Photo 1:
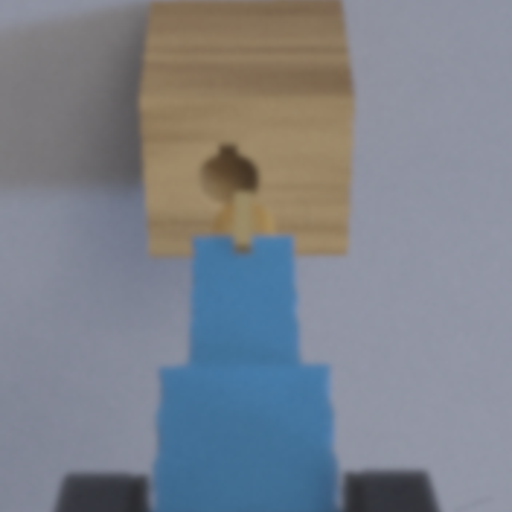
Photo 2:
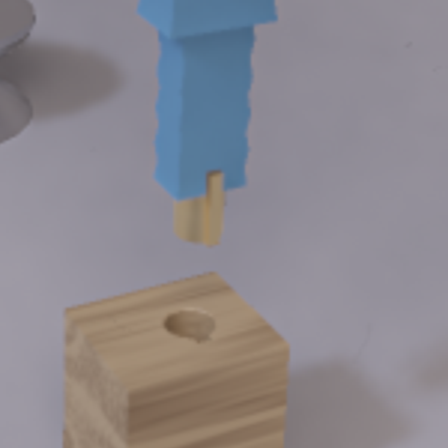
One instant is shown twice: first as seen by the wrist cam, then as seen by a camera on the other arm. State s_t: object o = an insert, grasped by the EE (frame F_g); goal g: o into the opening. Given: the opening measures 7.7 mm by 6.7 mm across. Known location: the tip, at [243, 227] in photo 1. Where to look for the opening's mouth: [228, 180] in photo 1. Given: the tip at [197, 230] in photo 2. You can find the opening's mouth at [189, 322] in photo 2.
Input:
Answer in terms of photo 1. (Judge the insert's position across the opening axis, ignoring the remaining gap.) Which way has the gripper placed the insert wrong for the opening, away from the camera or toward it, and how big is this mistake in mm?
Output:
Toward the camera, 4.2 mm.

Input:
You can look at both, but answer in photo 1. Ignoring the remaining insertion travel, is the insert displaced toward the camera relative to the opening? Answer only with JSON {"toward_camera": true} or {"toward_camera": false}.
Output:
{"toward_camera": true}

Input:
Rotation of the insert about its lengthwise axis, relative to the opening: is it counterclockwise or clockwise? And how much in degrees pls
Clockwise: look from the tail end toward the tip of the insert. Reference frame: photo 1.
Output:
0°

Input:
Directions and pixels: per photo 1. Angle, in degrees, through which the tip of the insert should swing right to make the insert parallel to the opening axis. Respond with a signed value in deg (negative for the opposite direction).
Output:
0

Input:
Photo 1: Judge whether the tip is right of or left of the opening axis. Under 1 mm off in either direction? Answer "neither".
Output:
Right

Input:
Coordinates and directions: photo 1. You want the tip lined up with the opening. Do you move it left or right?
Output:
Left

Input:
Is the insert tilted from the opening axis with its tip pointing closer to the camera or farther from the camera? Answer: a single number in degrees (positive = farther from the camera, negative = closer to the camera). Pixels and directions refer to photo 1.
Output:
1
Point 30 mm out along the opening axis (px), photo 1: [226, 345]
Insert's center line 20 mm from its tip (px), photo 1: [244, 347]
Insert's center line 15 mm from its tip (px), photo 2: [202, 120]
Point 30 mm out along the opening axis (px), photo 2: [197, 112]
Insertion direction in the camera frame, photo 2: [-0.04, 0.95, 0.32]
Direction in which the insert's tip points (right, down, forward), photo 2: [-0.04, 0.94, 0.34]
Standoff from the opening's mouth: 16.0 mm
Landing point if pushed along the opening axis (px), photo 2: [193, 342]
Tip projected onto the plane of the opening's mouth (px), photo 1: [242, 147]

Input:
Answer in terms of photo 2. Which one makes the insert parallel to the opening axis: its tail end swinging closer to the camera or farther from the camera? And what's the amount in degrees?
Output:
1° farther
